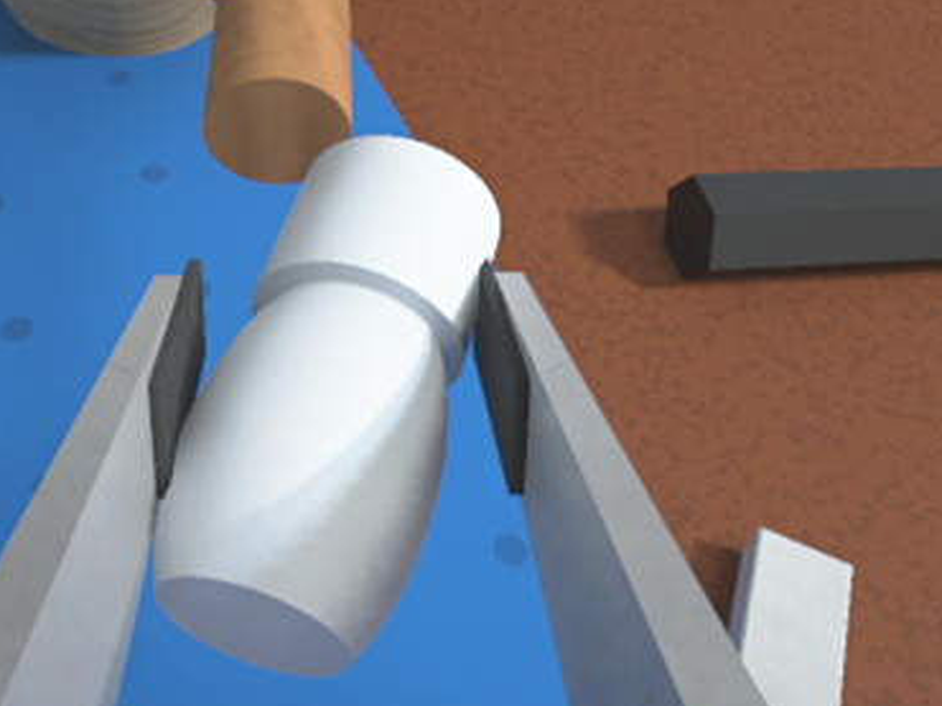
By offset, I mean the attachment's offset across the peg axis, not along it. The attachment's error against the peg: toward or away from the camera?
Away
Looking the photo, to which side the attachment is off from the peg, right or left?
Right
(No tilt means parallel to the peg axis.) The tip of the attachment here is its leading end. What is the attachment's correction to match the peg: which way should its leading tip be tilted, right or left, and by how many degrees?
Left, 17 degrees
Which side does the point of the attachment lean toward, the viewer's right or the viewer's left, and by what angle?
The viewer's right, 17°
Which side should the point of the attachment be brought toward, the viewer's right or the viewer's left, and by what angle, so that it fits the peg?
The viewer's left, 17°
